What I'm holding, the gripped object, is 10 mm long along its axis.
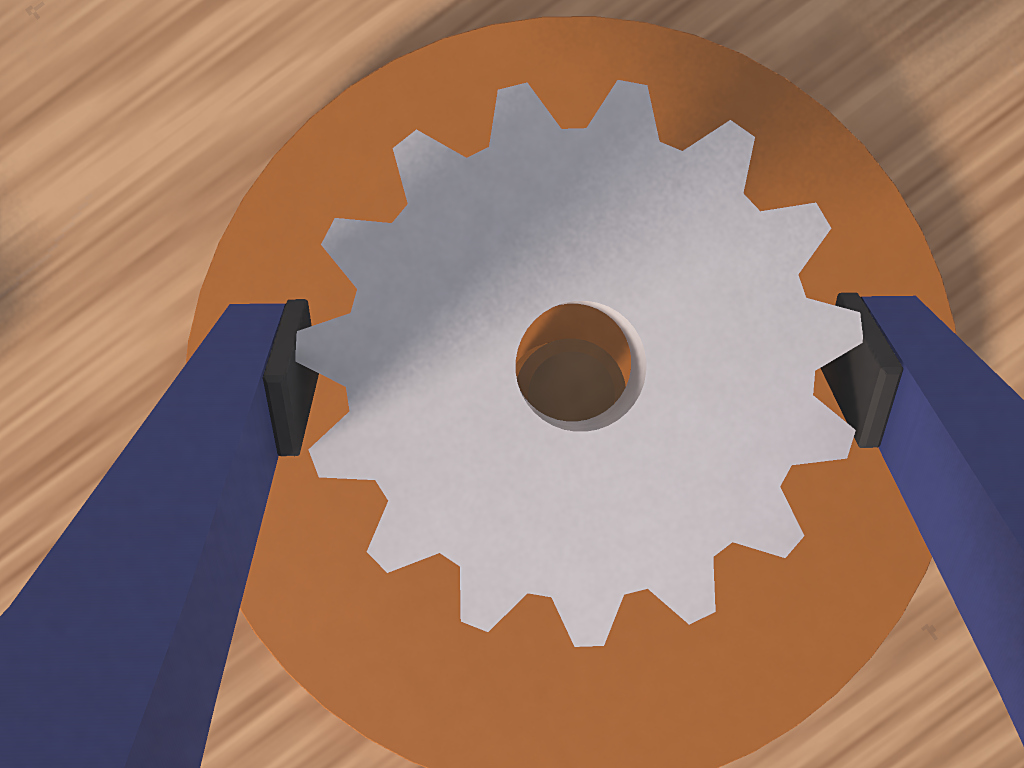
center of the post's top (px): (571, 394)
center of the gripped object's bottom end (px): (572, 362)
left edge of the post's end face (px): (528, 394)
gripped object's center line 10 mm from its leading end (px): (580, 366)
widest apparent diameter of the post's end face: 87 px
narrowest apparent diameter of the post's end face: 86 px
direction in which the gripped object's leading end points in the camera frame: [-0.02, -0.05, 1.00]

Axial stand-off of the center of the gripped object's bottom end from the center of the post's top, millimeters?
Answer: Can't tell exactly when looking along the axis: about 0 to 7 mm. A side view would settle it.
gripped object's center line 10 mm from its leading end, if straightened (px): (580, 363)
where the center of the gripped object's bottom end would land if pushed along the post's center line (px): (570, 362)

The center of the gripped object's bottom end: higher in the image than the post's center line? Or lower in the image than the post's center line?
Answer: higher

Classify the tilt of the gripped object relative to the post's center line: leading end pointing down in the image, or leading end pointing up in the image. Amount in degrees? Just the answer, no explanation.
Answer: up, 2°

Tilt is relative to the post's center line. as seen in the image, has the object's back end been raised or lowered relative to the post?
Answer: it's been lowered.
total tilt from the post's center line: 2°
